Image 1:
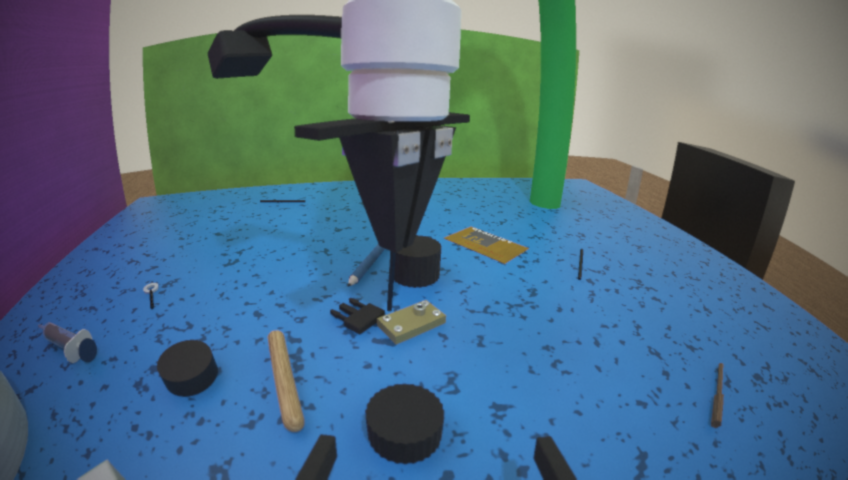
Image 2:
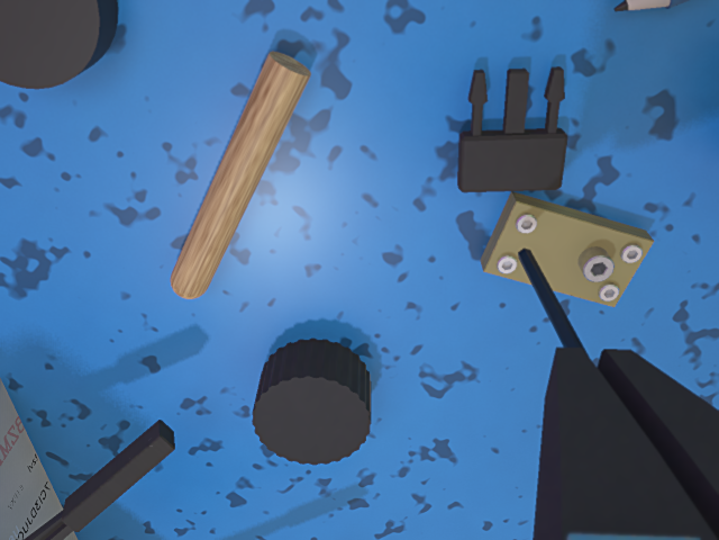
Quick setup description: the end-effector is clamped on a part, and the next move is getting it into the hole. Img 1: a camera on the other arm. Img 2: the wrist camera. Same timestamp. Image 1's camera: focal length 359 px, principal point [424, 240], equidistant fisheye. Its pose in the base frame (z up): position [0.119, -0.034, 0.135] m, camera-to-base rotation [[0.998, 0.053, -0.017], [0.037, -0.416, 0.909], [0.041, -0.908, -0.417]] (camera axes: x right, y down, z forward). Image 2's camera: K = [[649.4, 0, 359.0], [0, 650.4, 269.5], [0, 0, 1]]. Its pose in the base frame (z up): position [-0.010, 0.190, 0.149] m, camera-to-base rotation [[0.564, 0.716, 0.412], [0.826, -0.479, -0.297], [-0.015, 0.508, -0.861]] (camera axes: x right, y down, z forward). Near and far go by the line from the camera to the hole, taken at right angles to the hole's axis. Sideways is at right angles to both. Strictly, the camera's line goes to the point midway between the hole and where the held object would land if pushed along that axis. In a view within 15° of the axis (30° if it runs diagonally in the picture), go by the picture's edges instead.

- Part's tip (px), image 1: [389, 310]
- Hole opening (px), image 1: [419, 306]
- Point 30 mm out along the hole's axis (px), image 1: [421, 272]
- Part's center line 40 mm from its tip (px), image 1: [392, 260]
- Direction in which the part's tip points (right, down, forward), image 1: [-0.10, 0.92, 0.38]
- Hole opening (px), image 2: [598, 269]
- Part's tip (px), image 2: [524, 253]
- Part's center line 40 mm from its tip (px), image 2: [568, 337]
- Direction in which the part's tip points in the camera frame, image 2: [-0.05, -0.53, 0.85]
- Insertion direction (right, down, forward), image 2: [0.02, -0.51, 0.86]
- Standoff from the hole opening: 5.8 mm
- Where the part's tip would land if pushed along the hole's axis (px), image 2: [520, 244]
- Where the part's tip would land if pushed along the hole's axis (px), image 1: [389, 316]

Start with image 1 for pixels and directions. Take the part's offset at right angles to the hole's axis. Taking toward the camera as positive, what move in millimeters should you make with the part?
-14.3 mm

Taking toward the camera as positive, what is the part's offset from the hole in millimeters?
14.3 mm

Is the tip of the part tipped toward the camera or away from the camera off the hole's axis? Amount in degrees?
Toward, 2 degrees

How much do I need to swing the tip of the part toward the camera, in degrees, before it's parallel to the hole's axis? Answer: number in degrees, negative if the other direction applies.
-2

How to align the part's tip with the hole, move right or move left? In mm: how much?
Right, 22.5 mm

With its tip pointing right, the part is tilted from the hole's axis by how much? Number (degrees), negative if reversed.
-3

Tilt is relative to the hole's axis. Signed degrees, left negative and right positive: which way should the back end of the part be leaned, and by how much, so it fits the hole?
-3°
